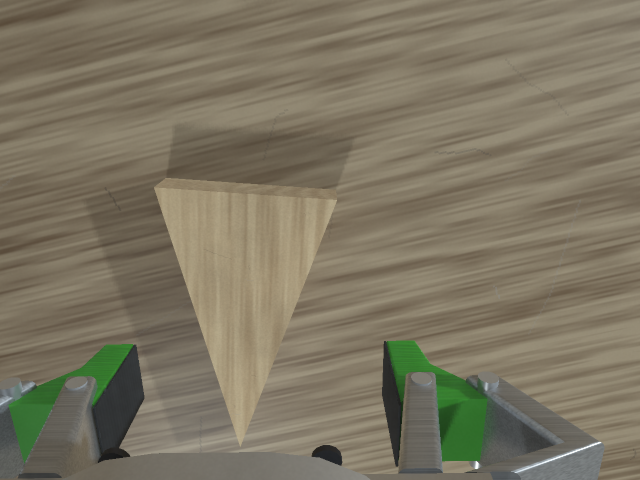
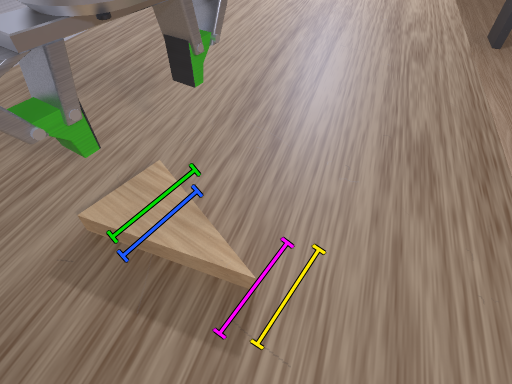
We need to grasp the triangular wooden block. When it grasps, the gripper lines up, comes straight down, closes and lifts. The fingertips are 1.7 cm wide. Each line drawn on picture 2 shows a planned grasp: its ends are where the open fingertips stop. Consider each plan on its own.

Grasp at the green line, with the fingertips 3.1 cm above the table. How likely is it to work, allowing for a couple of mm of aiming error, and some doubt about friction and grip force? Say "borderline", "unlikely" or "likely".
unlikely

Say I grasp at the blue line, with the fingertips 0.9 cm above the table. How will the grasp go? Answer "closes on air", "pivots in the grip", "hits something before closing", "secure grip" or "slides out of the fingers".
secure grip

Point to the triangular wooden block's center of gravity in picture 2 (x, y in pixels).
[162, 218]
